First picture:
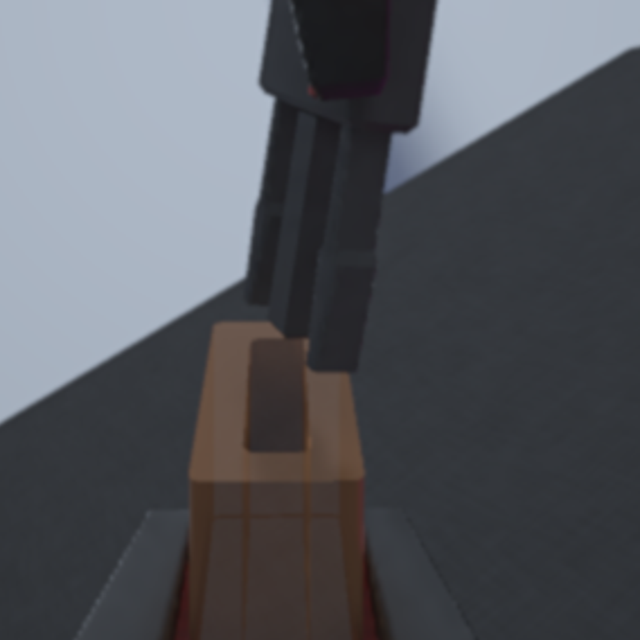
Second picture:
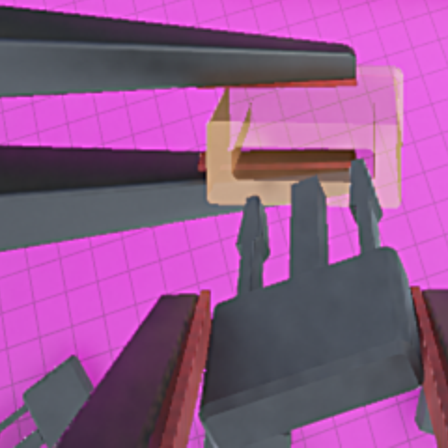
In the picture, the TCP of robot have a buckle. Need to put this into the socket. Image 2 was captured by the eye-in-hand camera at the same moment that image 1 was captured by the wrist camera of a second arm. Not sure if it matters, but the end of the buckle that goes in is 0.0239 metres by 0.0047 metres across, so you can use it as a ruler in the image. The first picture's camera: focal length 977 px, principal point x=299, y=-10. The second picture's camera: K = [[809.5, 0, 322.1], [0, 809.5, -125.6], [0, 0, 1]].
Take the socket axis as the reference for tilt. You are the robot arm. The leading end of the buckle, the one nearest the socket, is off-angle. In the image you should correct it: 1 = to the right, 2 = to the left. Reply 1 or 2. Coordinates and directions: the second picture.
1
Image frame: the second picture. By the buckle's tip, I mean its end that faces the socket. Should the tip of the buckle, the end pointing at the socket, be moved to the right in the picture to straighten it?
Yes
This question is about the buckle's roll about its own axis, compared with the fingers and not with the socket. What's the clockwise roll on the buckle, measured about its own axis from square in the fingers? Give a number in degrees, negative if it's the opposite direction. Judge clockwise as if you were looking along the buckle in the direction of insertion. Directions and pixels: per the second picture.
-21
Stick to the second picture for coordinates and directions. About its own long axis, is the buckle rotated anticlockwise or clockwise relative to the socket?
anticlockwise
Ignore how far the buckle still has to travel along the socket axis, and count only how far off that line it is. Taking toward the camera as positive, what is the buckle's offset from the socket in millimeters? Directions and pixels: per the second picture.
-1.6 mm
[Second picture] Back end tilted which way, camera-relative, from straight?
Away from the camera.
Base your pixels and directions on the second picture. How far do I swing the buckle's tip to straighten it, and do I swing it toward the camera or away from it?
8°, away from the camera
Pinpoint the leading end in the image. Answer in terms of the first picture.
x=294, y=332
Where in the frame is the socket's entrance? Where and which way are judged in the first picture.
x=277, y=388
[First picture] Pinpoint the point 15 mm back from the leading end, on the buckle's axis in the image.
x=316, y=190
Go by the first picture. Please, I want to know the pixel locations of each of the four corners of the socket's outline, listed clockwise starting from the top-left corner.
x=250, y=337, x=304, y=337, x=311, y=453, x=242, y=453
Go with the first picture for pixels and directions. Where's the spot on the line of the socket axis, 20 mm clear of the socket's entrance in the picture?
x=277, y=197
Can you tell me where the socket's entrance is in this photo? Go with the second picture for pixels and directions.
x=303, y=164
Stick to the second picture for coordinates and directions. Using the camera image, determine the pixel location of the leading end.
x=308, y=189
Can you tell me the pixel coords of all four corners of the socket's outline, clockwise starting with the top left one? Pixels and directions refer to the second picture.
x=231, y=146, x=375, y=148, x=375, y=183, x=231, y=180
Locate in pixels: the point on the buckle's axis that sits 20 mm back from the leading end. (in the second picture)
x=309, y=273
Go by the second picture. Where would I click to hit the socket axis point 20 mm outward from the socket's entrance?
x=292, y=223
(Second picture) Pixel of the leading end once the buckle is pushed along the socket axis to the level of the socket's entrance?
x=310, y=174
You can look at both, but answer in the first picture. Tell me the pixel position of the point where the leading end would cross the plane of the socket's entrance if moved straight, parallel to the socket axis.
x=294, y=381
